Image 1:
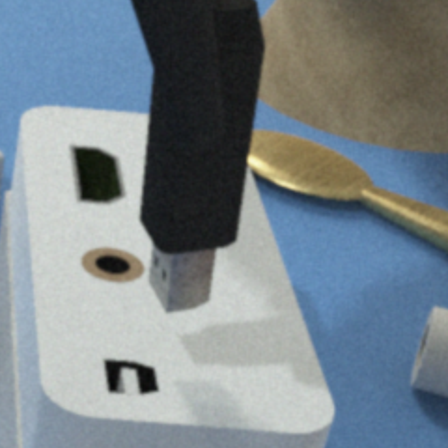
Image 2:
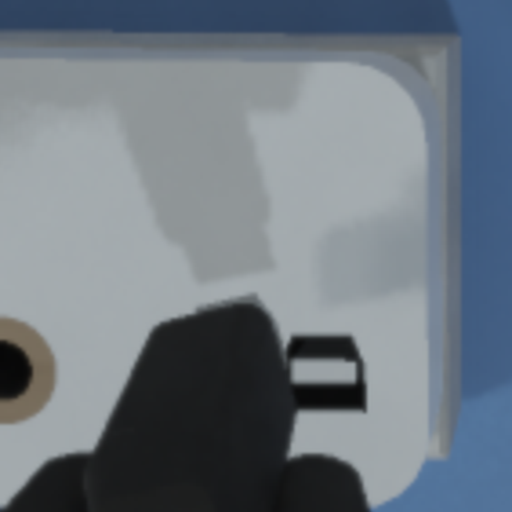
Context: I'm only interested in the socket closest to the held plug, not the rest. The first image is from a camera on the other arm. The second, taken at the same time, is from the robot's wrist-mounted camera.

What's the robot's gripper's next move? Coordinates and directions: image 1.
Tilt the held plug's tail end 5° to the right and 6° further from the camera, pivoting on its tip. Turn it 13° clockwise, as seen from its tail end. Shift the held plug 5 mm to the left and 8 mm nearer to the camera. Then slide it straight in.
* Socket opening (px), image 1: [131, 377]
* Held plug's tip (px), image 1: [179, 295]
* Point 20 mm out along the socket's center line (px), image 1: [154, 268]
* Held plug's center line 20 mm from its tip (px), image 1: [192, 185]
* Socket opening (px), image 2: [322, 373]
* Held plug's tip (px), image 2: [236, 335]
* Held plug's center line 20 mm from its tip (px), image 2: [212, 407]
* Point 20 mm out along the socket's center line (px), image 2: [292, 423]
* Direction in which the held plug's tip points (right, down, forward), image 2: [-0.08, -0.30, 0.95]
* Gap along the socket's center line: 12 mm
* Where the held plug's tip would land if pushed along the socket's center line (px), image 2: [257, 312]
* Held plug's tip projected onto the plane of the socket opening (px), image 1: [166, 356]
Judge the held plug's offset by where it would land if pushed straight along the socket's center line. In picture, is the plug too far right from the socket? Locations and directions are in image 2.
No
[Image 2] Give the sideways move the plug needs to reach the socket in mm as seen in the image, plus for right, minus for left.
+6 mm
